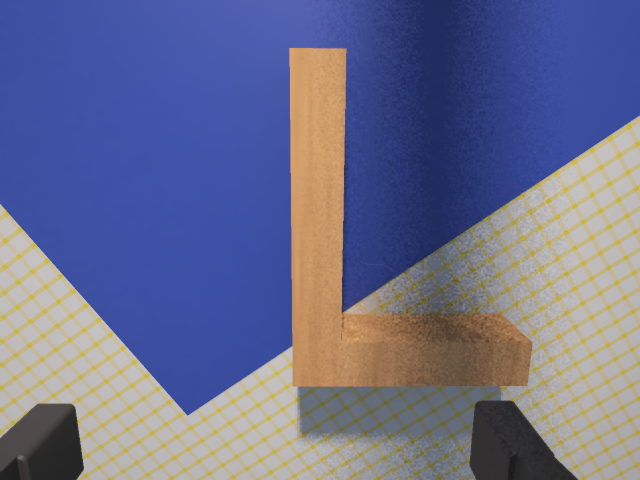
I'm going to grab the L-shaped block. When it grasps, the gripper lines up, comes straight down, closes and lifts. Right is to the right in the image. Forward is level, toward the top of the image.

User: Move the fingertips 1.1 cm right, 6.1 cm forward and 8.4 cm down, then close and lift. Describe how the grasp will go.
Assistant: It's held firmly, and lifts cleanly.

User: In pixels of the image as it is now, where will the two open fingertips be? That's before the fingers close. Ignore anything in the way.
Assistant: [196, 175] and [436, 174]

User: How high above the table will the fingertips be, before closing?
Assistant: 1.7 cm

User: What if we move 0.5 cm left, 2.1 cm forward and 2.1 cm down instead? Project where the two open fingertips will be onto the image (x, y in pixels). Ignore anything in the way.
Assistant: [92, 327] and [434, 326]

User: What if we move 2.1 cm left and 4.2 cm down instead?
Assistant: [86, 357] and [370, 356]

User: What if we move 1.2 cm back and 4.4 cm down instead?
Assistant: [149, 384] and [426, 383]
